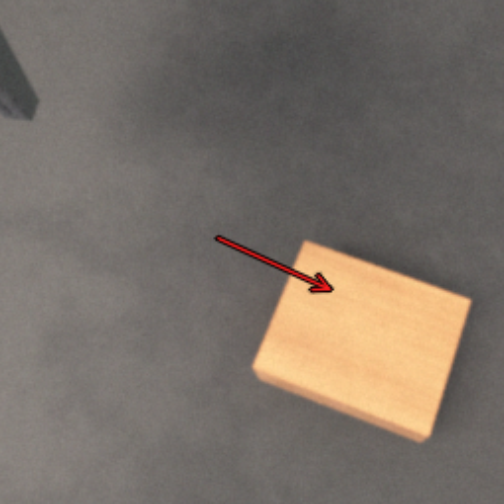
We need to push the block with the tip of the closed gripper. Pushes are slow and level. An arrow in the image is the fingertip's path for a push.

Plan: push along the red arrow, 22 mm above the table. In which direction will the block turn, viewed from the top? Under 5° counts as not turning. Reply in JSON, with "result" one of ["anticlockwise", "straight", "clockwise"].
{"result": "clockwise"}
